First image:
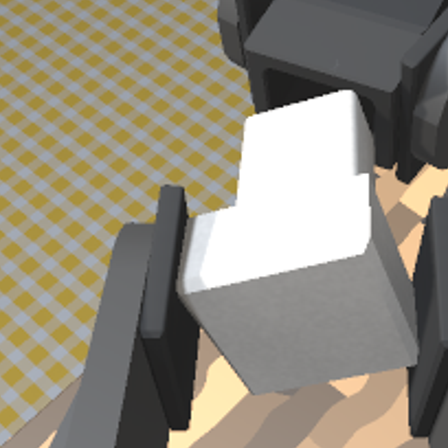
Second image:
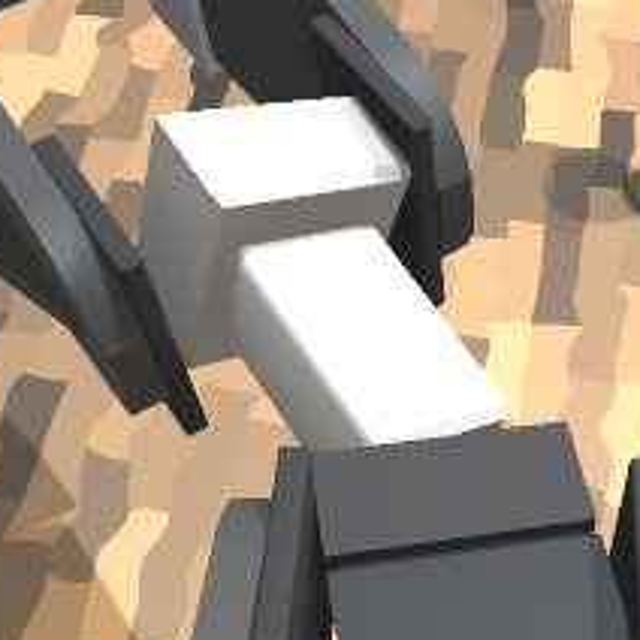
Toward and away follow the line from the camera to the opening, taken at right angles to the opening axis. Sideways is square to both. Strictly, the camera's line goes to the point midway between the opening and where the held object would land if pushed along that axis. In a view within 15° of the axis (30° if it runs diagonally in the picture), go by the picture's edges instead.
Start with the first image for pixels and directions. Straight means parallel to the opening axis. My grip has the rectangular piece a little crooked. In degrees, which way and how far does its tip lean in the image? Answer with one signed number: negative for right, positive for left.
17°
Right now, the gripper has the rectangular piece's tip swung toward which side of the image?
Left
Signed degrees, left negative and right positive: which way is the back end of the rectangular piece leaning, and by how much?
+17°
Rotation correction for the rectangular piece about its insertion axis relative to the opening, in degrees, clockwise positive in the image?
+19
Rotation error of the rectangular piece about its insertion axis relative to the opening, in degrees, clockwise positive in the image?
-19
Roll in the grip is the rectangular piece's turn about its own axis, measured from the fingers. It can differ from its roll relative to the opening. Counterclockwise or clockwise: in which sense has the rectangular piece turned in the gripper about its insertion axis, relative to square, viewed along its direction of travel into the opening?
Counterclockwise
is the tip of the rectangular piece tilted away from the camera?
yes
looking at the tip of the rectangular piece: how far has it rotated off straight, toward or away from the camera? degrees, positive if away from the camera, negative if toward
+19°
